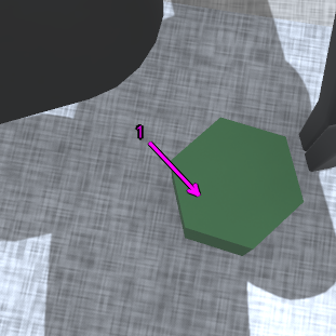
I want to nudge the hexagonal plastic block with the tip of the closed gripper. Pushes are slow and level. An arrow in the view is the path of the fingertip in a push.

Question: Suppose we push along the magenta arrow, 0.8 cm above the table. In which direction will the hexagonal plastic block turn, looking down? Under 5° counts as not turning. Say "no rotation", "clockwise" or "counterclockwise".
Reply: counterclockwise
